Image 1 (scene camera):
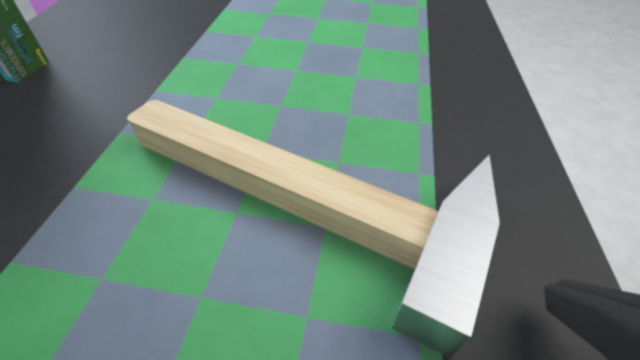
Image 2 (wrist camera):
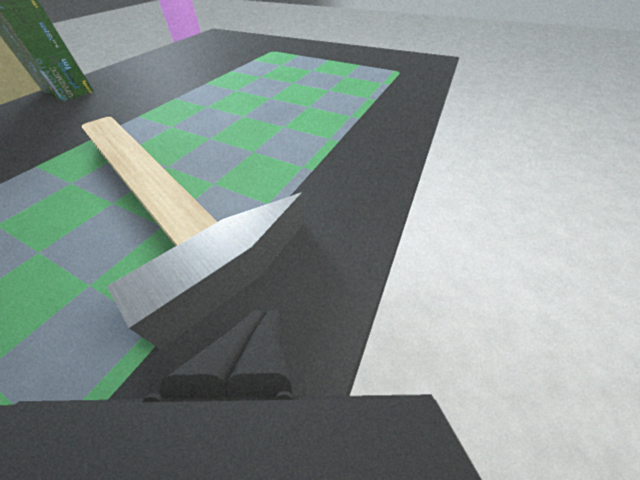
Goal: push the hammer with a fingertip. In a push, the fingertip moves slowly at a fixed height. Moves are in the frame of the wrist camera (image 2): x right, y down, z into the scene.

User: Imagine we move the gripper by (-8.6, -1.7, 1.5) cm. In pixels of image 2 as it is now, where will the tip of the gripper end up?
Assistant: (117, 283)

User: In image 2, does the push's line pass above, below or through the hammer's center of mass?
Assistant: Below it

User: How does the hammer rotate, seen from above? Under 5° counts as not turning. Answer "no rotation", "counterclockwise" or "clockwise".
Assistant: clockwise

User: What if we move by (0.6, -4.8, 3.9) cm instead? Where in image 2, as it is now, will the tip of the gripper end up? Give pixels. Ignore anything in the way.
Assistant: (288, 229)

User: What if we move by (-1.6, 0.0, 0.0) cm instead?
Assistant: (236, 322)

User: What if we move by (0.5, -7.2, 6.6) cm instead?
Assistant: (291, 198)
